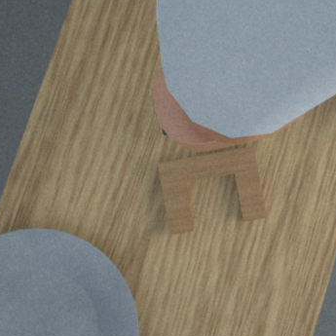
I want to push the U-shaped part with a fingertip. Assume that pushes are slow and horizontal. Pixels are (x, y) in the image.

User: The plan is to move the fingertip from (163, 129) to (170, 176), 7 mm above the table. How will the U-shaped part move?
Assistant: It slides, and turns counterclockwise by about 15° (seen from above).

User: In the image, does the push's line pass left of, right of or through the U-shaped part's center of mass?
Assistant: Left of it

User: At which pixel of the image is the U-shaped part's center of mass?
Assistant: (210, 183)

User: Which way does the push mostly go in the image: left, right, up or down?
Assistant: down
